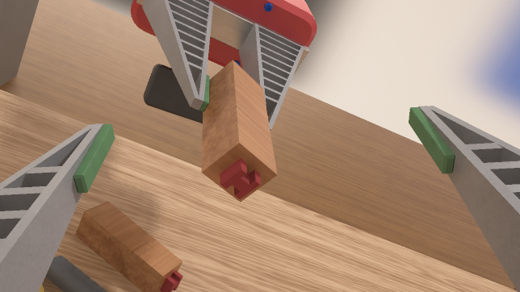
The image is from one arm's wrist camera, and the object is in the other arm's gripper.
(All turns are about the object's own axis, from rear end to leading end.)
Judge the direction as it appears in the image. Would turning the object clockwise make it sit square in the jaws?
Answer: No

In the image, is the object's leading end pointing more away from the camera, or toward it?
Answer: Toward
